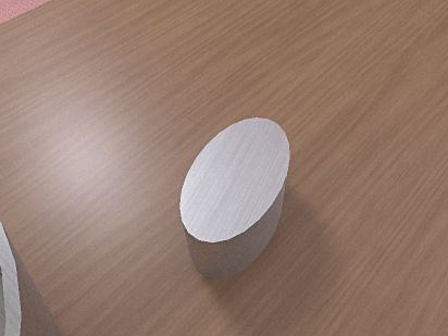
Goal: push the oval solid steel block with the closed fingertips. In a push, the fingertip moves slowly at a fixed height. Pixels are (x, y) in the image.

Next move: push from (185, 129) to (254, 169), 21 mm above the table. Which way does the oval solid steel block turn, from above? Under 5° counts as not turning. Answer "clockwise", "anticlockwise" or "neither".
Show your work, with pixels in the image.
In the image, it goes mostly right.
The center of mass is at (237, 196). Projected to the push's height, it's at (237, 189).
The push's line passes above the center of mass.
Pushing right, above the center of mass, turns it clockwise.
Answer: clockwise
